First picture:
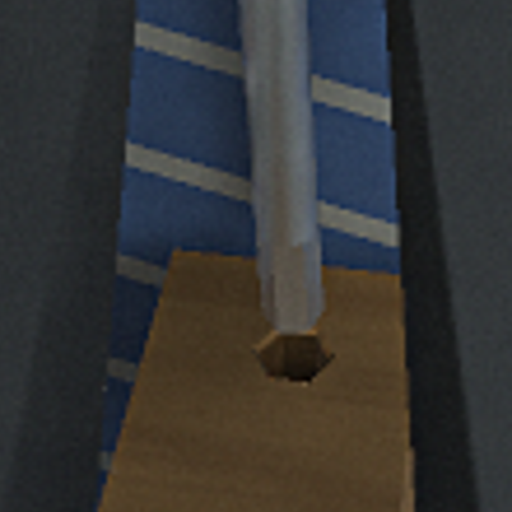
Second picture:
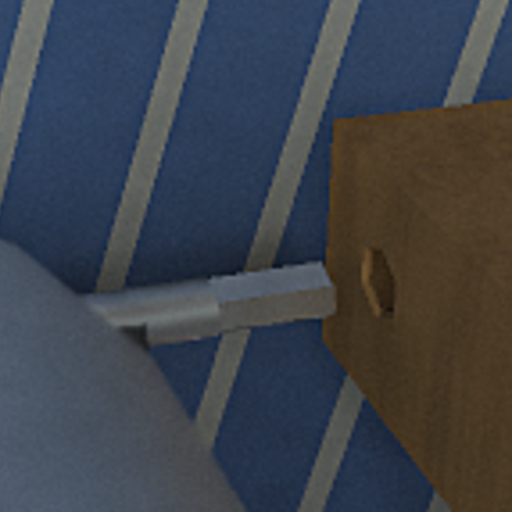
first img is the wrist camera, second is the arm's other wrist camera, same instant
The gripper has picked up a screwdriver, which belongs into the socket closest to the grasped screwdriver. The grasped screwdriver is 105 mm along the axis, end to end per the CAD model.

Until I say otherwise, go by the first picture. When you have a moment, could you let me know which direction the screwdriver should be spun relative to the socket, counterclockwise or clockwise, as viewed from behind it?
Clockwise
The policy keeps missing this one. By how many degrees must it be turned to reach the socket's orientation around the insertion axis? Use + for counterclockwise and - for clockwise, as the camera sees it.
-9°
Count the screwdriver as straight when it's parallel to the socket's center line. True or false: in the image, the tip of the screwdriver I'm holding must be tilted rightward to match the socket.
False
